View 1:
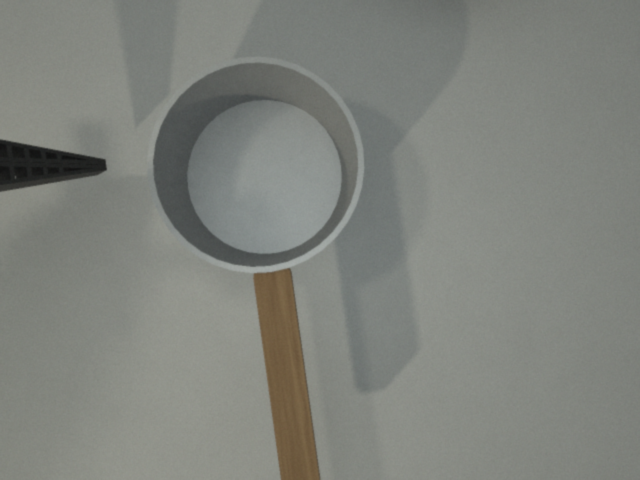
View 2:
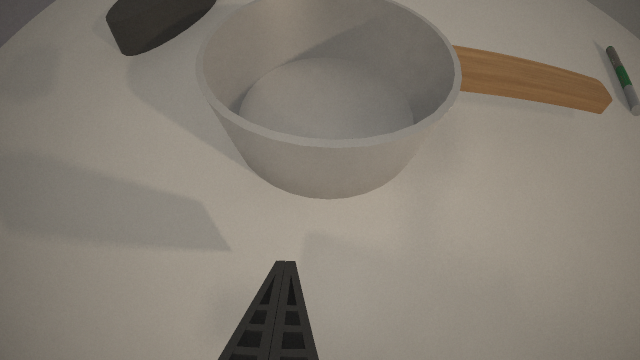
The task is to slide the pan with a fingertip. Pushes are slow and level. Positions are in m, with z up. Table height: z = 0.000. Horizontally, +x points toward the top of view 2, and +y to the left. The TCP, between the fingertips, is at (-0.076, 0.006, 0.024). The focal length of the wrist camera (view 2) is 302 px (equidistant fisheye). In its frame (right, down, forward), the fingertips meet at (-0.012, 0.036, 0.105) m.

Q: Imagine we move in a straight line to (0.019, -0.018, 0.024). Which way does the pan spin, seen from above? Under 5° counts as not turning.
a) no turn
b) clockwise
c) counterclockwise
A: a

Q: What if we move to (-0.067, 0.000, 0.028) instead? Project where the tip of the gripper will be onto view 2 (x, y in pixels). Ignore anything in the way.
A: (304, 254)
